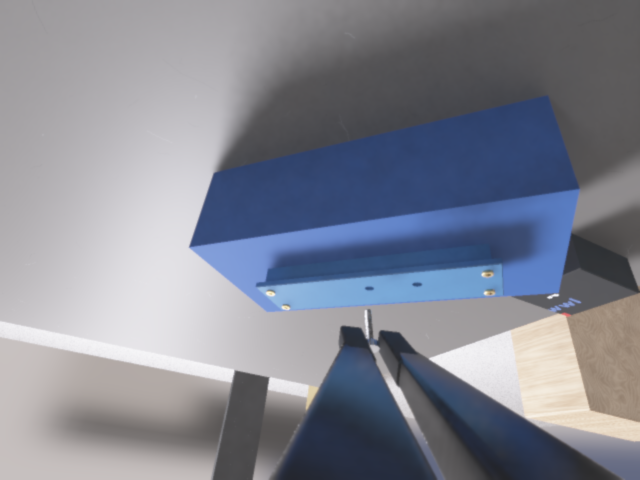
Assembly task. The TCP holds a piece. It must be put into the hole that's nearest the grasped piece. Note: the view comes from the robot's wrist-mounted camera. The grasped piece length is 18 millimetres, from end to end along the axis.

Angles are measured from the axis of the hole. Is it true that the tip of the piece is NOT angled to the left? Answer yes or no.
no
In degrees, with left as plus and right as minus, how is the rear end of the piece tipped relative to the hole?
-6°
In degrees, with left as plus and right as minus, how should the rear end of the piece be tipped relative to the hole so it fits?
+6°
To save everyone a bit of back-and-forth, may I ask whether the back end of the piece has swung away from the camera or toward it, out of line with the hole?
Toward
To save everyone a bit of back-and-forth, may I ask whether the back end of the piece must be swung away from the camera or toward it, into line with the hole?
Away
